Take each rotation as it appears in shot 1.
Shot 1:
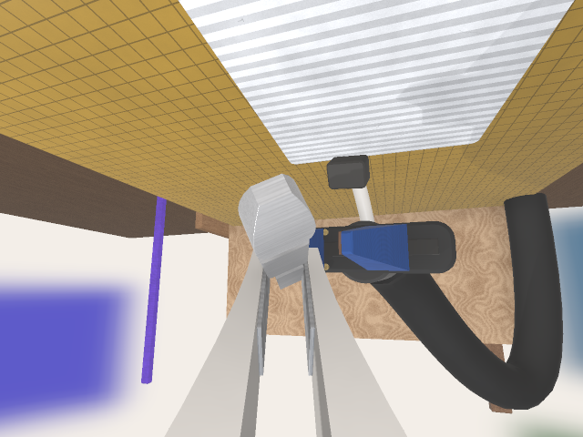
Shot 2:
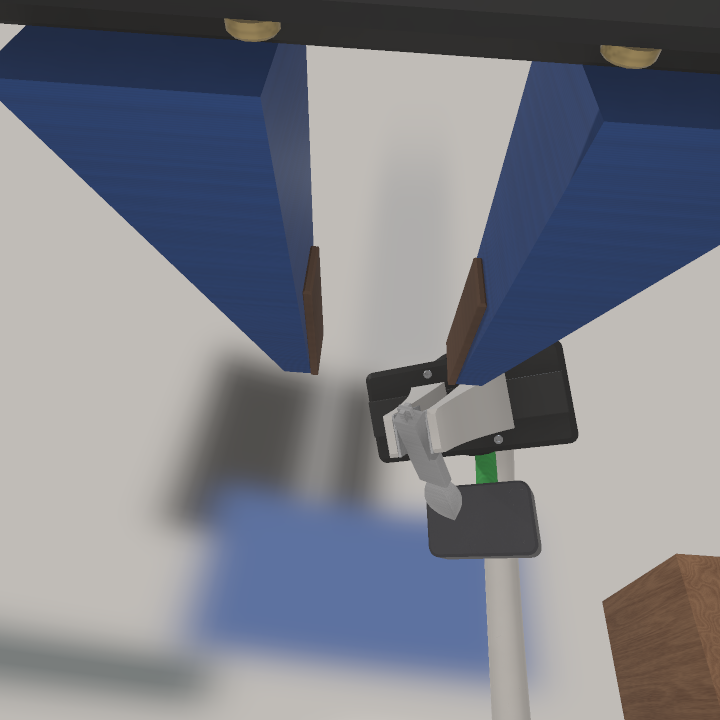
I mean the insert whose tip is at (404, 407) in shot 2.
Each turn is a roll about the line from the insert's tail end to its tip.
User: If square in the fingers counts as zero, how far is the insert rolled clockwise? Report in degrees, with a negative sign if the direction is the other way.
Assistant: -23.7
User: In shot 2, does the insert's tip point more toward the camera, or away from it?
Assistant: Toward
